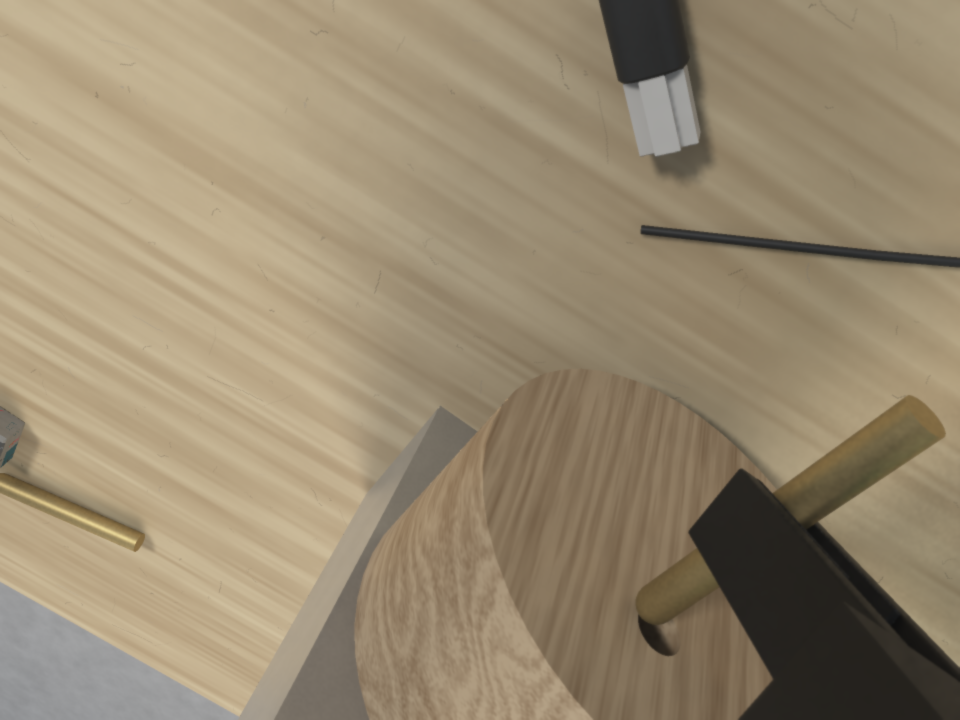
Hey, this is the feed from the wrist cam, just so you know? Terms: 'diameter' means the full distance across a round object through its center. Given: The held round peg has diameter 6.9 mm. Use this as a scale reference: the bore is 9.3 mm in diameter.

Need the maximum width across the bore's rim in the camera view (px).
58 px

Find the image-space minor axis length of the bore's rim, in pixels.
34 px

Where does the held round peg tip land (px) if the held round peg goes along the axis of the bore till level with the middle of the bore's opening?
(642, 612)

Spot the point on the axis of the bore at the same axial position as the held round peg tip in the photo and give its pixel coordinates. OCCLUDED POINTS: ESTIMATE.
(659, 629)

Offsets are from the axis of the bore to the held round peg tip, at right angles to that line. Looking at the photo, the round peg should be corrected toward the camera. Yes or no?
No

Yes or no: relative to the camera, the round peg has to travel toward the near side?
No

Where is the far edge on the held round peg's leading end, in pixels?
(648, 609)

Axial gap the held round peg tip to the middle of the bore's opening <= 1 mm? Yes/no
Yes

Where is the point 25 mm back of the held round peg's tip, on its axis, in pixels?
(745, 541)

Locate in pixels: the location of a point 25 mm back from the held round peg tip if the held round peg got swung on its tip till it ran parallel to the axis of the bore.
(745, 541)

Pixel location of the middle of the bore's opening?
(659, 629)

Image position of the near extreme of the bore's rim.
(645, 639)

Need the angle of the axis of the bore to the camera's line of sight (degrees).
51°

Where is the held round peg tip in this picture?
(643, 612)

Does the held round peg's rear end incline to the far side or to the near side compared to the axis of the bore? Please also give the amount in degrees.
0°

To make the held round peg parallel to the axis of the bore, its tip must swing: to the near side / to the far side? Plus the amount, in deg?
0°

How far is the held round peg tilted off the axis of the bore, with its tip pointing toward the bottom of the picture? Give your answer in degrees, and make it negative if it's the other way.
0
